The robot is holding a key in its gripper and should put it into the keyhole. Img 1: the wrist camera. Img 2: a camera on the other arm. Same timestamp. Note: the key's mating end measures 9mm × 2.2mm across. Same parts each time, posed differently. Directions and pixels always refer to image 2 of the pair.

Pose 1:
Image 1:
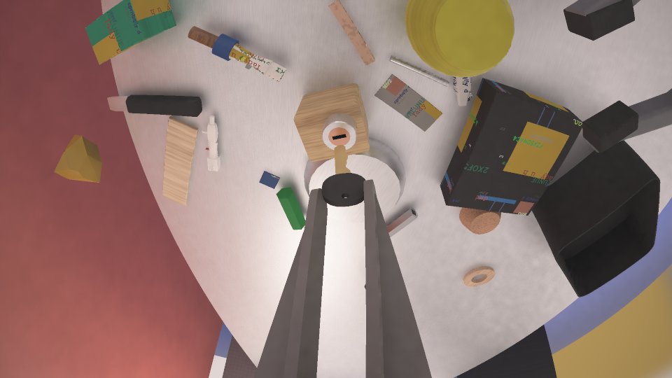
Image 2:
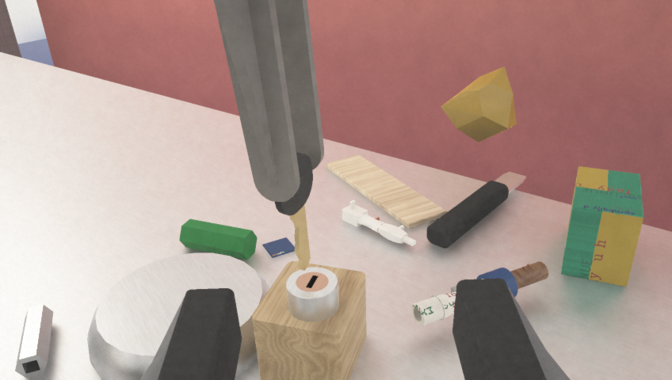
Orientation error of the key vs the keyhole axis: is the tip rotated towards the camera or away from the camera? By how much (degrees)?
away, 6°
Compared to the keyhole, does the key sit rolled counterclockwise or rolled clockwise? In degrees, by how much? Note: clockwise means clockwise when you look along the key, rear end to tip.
clockwise, 10°
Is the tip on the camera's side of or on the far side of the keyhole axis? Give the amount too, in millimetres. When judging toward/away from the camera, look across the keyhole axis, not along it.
far side, 0.7 mm
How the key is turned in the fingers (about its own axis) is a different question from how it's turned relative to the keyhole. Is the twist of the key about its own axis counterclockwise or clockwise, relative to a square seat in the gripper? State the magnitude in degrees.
clockwise, 10°

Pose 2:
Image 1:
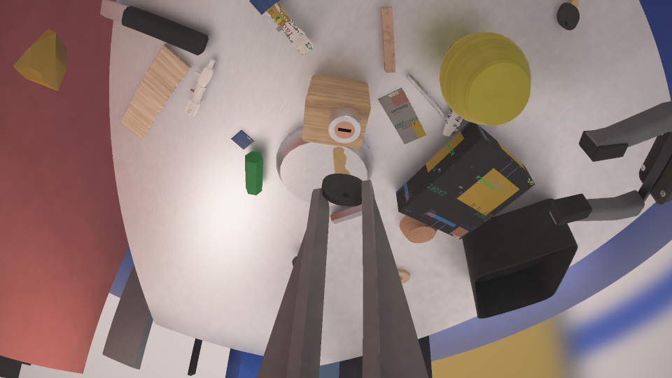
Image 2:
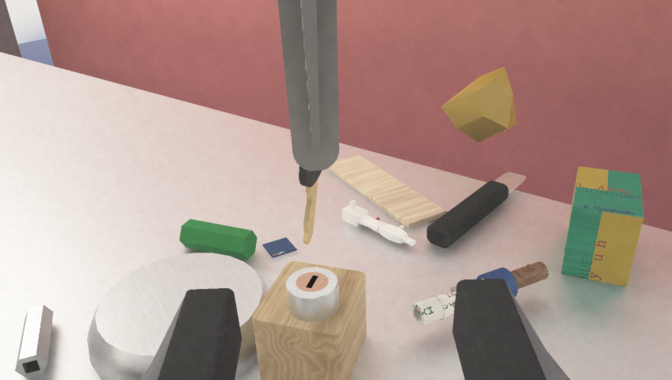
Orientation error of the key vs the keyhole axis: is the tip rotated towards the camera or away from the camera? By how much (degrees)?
away, 7°
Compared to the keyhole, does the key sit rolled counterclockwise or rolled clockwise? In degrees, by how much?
clockwise, 1°
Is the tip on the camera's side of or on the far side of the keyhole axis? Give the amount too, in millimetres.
far side, 3.5 mm
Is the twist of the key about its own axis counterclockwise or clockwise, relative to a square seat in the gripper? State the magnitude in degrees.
clockwise, 24°

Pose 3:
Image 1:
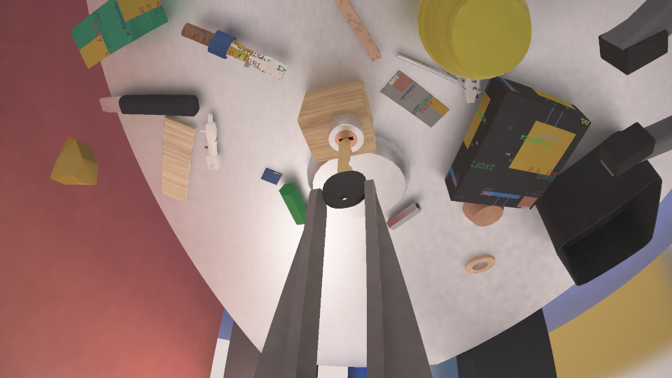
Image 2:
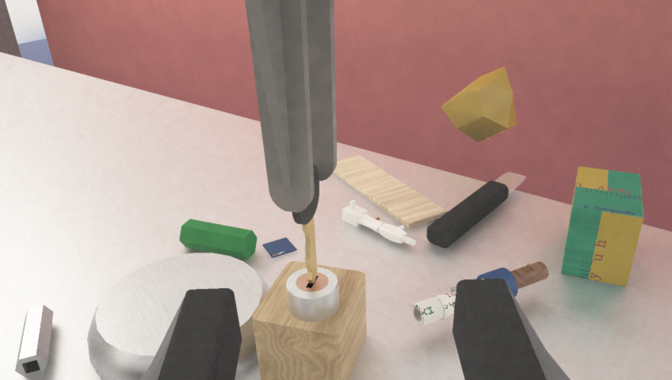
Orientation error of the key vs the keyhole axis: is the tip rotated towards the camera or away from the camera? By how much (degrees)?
0°
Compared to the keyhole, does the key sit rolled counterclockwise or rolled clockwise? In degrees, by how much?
0°
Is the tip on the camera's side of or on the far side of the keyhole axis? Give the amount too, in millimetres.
0.0 mm
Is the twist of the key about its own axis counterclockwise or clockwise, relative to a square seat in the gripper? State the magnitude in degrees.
0°
